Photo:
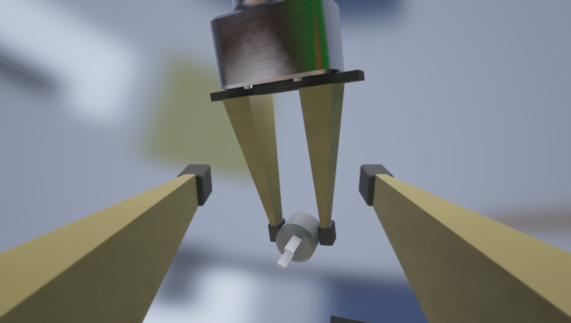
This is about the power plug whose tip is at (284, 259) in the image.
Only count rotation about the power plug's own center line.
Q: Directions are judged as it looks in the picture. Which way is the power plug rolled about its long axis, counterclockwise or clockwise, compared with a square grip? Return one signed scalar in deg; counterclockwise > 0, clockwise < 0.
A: -31
